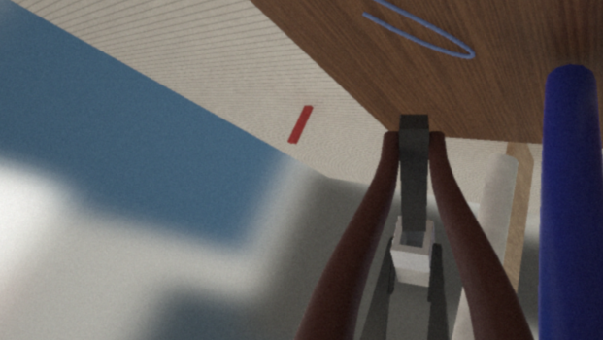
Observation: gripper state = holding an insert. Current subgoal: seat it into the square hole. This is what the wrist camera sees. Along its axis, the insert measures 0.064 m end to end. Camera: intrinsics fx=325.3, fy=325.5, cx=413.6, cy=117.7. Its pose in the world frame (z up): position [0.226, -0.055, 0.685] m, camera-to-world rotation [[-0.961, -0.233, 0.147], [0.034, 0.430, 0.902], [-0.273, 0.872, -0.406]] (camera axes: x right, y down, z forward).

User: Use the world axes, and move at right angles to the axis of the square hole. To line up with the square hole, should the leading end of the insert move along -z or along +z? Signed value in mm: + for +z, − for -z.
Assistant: 2
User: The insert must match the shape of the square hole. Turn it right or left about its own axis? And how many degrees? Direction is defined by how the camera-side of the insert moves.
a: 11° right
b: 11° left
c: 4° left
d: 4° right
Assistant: b
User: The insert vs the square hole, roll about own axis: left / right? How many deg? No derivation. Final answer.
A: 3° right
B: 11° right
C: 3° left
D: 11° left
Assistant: B
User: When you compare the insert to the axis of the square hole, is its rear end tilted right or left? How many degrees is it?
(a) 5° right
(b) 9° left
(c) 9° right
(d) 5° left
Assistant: a
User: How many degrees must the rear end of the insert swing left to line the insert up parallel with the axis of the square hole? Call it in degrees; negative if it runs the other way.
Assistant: 5
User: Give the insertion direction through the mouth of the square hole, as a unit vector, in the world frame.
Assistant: [-0.12, 0.94, 0.31]
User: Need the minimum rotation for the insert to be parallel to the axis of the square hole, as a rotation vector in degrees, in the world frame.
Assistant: [-12, -1, -1]
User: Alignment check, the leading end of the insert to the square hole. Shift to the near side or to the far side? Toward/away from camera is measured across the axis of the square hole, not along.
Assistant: near side
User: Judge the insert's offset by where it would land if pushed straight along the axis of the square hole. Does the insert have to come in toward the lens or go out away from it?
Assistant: in
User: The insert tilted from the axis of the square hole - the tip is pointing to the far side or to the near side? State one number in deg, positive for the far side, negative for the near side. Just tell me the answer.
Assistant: -11
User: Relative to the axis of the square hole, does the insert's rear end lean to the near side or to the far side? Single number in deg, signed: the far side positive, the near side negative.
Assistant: 11
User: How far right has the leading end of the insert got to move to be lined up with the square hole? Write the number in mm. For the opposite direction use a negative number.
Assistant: -1
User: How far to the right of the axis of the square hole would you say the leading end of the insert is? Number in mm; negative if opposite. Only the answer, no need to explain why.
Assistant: 1
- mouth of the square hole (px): (412, 234)
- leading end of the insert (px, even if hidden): (414, 222)
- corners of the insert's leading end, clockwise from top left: (403, 213), (424, 213), (425, 231), (403, 231)
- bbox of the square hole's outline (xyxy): [399, 222, 426, 247]
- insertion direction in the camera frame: [0.06, 0.71, 0.71]
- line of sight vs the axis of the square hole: 26°
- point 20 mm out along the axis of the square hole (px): (410, 216)
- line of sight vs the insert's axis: 39°
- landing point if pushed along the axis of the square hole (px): (415, 231)
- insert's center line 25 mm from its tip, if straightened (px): (411, 196)
